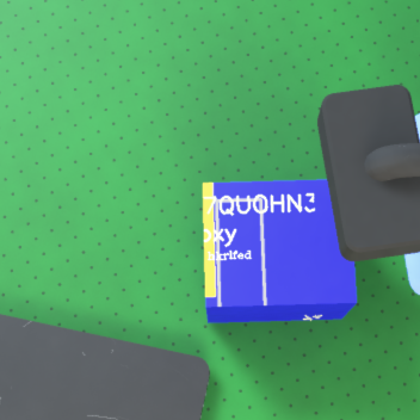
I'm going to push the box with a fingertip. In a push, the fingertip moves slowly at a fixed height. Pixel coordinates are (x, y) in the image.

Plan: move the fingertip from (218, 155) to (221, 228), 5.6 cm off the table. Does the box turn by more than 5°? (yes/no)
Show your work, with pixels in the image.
In the image, it goes mostly down.
The center of mass is at (275, 254). Projected to the push's height, it's at (277, 244).
The push's line passes left of the center of mass.
Pushing down, left of the center of mass, turns it counterclockwise.
Answer: yes
